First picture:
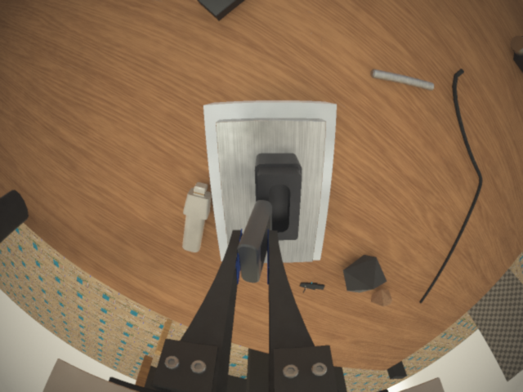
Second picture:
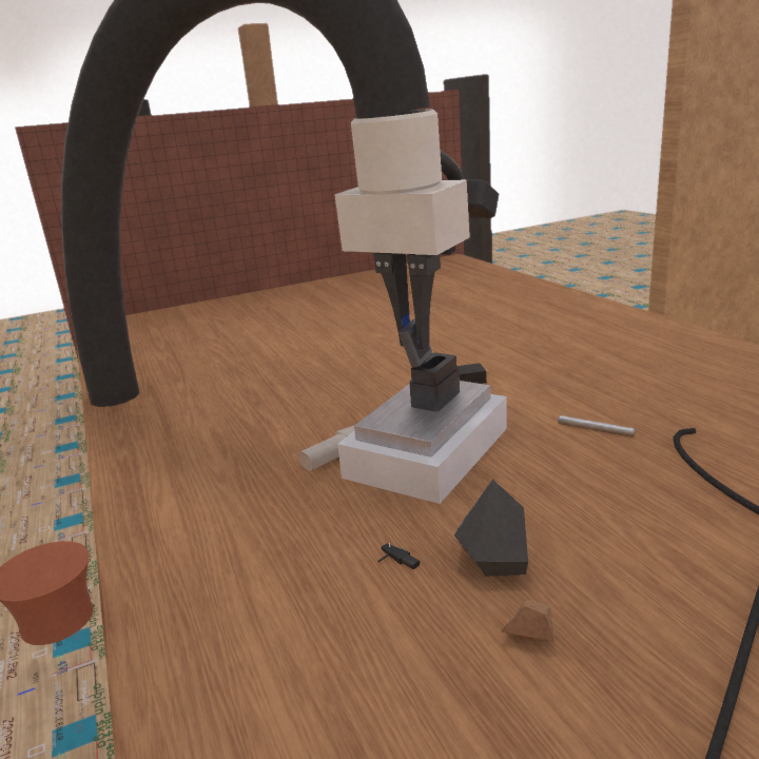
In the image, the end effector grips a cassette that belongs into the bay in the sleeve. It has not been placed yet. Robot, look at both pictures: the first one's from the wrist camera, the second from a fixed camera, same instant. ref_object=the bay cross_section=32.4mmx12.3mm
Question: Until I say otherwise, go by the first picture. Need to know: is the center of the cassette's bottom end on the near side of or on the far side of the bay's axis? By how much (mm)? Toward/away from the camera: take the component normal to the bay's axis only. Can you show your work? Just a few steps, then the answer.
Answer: The first picture: leading end at [263, 219], bay at [279, 209]
The second picture: leading end at [422, 359], bay at [433, 362]
Let g be the gap along the axis, d the offset away from the first picture's camera, and s the offset to the right in the first picture
s ≈ -9.4 mm
In the first picture it looks 4.8 mm out along the axis: 0.49 g + 0.87 d + 0.06 s = 4.8
In the second picture it looks 2.8 mm out along the axis: 0.93 g - 0.33 d - 0.16 s = 2.8
Solving: g = 3.0 mm, d = 4.5 mm
Final answer: 4.5 mm to the far side
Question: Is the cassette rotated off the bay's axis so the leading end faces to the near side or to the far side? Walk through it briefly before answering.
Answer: Leading end at [263, 219]
30 mm back along its center line: [251, 258]
If it were straight, that would be at [263, 252]
The difference has a component of 6.9 px to the far side
At about 1.55 px/mm, that's 6.9 / 1.55 = 4.5 mm
Its rear end leans asin(4.5 / 30) = 9° that way, so its leading end points to the near side
Final answer: near side
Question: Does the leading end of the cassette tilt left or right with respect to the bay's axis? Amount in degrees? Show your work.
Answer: Leading end at [263, 219]
30 mm back along its center line: [251, 258]
If it were straight, that would be at [263, 252]
The difference has a component of 13.4 px left
At about 2.05 px/mm, that's 13.4 / 2.05 = 6.5 mm
Its rear end leans asin(6.5 / 30) = 13° that way, so its leading end points right
Final answer: 13° right
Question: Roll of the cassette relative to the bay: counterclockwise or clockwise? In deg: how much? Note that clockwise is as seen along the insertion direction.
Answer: 1° clockwise
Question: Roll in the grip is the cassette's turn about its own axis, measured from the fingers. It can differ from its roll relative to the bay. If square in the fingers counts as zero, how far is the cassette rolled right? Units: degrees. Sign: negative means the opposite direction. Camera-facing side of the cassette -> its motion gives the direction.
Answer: -1
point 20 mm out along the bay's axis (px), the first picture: [281, 228]
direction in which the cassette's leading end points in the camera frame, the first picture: [0.22, -0.57, 0.79]
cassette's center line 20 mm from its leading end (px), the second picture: [415, 340]
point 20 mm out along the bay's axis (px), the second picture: [432, 341]
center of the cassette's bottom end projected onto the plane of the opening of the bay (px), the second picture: [422, 362]
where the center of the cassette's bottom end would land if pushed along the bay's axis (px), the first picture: [263, 217]
